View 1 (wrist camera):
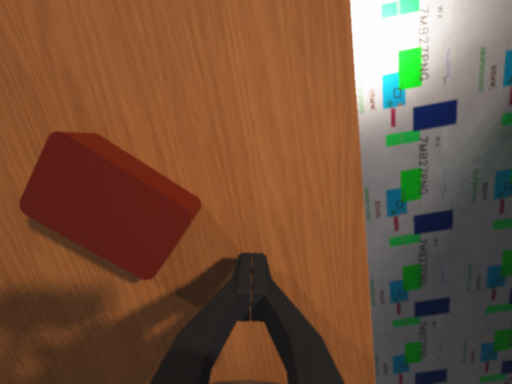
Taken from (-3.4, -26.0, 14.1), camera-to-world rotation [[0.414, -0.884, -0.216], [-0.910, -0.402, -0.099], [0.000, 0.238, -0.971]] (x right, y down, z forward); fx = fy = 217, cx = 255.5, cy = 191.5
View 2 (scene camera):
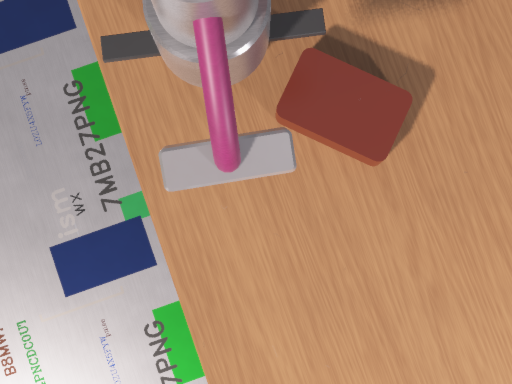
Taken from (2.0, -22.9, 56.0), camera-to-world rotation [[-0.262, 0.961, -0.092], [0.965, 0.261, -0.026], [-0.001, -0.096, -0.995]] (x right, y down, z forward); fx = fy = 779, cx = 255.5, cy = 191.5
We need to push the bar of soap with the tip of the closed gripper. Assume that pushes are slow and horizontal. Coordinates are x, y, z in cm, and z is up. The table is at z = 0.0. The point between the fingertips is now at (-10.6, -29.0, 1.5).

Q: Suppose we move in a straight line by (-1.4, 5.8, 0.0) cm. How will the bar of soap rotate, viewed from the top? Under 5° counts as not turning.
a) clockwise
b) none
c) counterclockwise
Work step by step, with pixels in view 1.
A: The push goes from (252, 264) to (159, 248).
In view 1, it goes mostly left.
The center of mass is at (119, 205).
The push's line passes below the center of mass.
Pushing left, below the center of mass, turns it clockwise.
Answer: a
